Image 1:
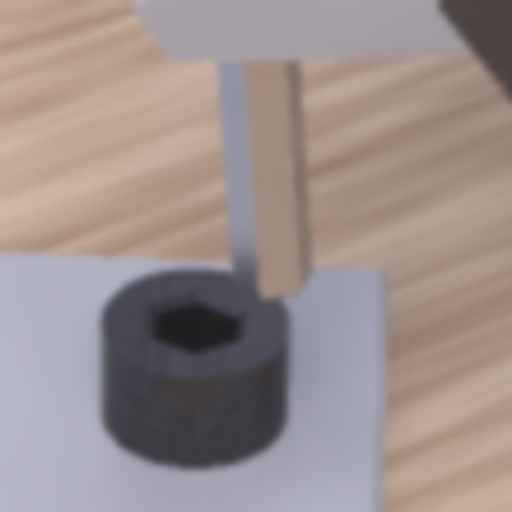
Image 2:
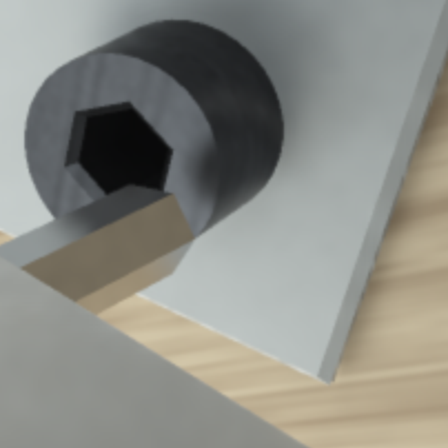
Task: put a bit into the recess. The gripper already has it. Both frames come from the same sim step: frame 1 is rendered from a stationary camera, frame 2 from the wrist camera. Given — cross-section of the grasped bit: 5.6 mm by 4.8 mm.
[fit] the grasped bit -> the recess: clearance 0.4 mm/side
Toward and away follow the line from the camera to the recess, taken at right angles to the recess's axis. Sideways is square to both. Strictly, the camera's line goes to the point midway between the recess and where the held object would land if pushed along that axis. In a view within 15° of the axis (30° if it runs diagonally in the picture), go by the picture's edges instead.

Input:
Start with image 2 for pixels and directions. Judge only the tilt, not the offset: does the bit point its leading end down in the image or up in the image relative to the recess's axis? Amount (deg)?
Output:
4 degrees down
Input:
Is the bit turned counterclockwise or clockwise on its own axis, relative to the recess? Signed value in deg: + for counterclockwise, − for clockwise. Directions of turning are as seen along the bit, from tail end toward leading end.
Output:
-16
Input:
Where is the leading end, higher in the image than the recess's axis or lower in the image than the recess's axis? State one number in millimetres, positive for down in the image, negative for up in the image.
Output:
4.5
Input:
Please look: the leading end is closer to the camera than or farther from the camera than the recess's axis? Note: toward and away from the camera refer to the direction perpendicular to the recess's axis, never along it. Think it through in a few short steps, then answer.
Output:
Image 2: leading end at [154, 227], recess at [116, 159]
Image 1: leading end at [273, 281], recess at [196, 322]
Let g be the gap along the axis, d the offset away from image 2's camera, and s the offset downward in image 2
s ≈ 4.5 mm
In image 2 it looks 0.2 mm out along the axis: 0.6 g + 0.8 d - 0.03 s = 0.2
In image 1 it looks 2.9 mm out along the axis: 0.82 g - 0.43 d - 0.38 s = 2.9
Solving: g = 4.2 mm, d = -2.7 mm
Answer: closer
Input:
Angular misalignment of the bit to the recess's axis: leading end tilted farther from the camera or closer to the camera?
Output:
closer
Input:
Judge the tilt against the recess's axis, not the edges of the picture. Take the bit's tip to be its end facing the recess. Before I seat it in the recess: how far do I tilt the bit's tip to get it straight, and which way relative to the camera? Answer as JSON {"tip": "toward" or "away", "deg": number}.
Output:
{"tip": "away", "deg": 2}
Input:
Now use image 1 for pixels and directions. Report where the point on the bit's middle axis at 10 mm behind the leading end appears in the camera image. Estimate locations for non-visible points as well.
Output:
[265, 155]
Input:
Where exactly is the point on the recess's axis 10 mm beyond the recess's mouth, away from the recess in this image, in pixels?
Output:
[198, 200]
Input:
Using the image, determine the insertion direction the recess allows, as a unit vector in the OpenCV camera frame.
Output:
[-0.03, 0.84, 0.54]
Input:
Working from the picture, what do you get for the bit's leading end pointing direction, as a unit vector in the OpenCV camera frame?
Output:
[0.05, 0.85, 0.52]
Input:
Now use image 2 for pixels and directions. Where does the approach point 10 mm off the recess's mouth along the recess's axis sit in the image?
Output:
[20, 215]
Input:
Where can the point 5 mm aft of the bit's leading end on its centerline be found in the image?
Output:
[100, 254]
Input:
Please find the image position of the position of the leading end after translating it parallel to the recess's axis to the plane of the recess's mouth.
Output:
[192, 202]
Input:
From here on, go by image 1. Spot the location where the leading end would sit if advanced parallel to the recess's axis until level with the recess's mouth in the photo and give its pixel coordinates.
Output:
[271, 332]
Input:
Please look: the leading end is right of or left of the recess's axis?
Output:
right
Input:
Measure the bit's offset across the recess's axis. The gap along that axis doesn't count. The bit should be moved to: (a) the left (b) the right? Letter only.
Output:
a
